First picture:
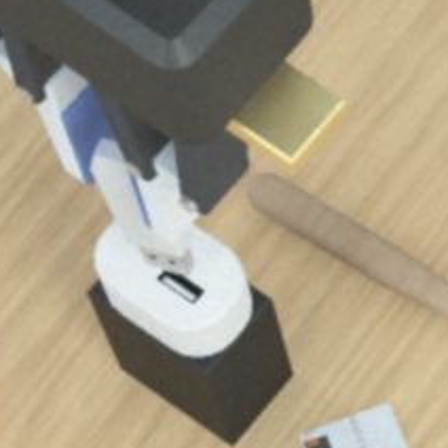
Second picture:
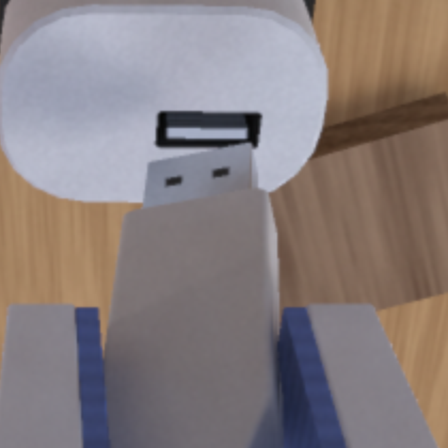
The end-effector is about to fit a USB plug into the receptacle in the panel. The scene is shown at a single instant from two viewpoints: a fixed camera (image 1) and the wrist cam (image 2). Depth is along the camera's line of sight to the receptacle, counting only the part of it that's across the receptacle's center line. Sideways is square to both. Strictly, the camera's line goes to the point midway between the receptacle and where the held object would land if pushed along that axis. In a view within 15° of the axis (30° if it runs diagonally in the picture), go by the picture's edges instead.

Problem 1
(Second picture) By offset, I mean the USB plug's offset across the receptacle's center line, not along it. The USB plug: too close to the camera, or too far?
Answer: Too close
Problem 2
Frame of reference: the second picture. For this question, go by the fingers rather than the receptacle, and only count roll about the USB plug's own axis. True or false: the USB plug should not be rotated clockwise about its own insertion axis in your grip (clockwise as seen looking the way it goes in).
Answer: False
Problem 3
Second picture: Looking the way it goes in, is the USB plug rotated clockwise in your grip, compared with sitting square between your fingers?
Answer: No
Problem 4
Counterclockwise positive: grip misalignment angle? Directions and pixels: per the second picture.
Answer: +17°
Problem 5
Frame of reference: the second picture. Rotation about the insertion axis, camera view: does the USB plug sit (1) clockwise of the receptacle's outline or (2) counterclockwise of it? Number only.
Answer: 2
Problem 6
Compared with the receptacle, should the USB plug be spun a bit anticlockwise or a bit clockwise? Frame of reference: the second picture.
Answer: clockwise
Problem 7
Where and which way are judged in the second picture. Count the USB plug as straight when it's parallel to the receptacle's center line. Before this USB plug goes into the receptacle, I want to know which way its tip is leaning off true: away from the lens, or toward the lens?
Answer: Away from the lens
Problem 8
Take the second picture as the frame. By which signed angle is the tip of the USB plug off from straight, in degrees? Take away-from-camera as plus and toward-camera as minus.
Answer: +2°
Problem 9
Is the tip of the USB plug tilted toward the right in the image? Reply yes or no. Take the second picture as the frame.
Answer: yes
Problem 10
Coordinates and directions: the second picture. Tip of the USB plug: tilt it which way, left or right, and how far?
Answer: 6° to the left
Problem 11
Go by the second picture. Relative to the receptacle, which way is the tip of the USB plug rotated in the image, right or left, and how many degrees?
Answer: Right, 6 degrees
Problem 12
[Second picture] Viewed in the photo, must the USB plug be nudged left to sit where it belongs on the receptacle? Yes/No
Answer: No
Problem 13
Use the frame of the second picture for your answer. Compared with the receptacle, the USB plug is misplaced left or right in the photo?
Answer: Left
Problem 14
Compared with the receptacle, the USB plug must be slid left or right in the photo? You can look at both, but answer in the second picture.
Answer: Right
